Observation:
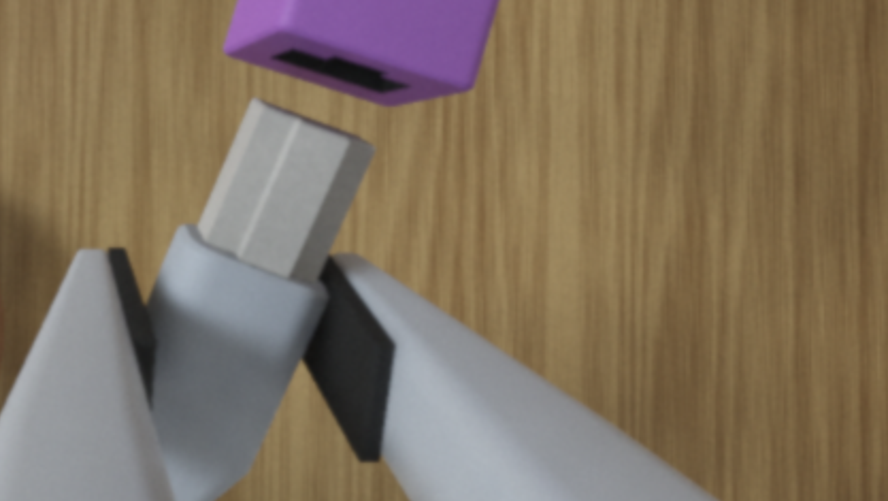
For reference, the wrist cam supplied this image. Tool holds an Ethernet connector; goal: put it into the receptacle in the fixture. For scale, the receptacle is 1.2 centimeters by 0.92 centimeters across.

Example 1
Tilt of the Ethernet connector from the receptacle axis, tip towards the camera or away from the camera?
towards
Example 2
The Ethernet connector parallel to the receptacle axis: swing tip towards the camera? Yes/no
no
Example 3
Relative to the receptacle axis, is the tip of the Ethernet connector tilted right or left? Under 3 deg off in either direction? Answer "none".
right
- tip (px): (313, 121)
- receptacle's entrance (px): (338, 71)
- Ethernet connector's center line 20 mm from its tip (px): (234, 299)
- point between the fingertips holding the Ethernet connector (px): (212, 300)
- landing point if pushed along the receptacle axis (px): (327, 75)
